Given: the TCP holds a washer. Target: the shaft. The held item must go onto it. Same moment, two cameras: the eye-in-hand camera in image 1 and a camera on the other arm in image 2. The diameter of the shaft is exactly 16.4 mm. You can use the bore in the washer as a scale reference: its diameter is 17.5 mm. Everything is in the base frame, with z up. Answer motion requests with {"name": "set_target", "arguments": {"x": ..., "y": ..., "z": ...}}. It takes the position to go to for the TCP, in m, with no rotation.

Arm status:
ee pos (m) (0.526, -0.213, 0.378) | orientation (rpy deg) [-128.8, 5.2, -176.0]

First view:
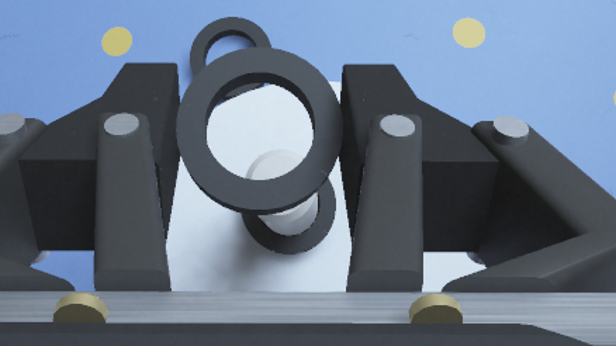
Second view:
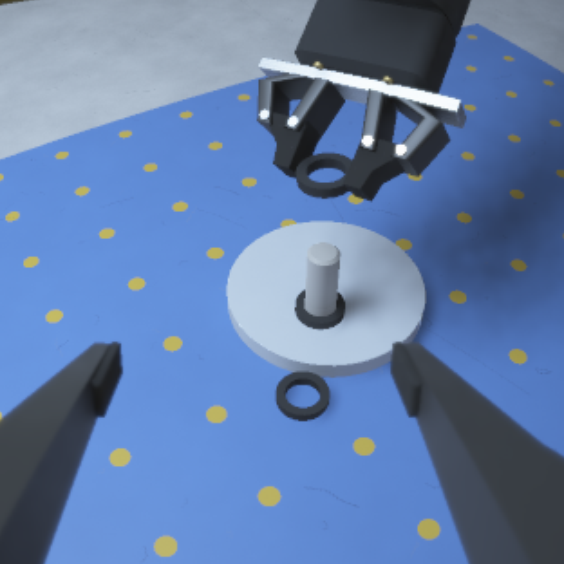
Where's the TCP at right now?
(0.526, -0.213, 0.378)
